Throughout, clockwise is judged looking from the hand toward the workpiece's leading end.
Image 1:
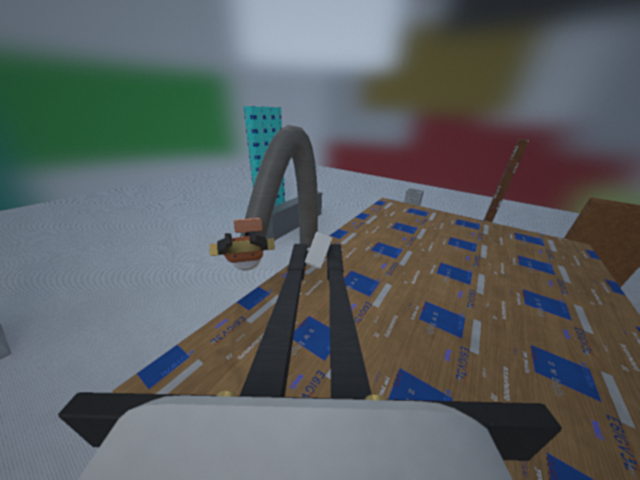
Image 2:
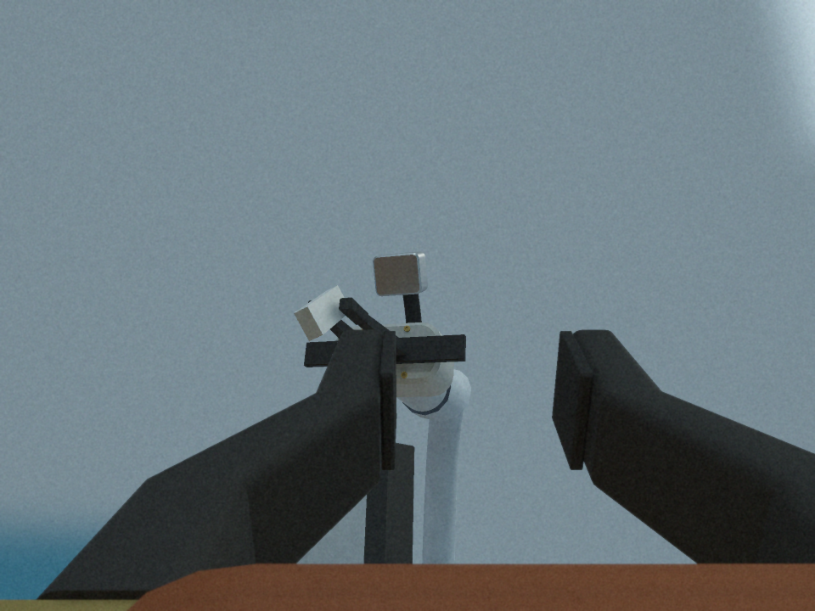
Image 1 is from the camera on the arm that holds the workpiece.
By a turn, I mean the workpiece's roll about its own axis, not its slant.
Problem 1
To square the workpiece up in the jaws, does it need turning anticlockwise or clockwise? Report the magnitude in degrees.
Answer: Anticlockwise, 20°
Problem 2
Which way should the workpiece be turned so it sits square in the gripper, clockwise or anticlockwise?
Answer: Anticlockwise
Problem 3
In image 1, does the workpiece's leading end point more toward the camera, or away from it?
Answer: Away
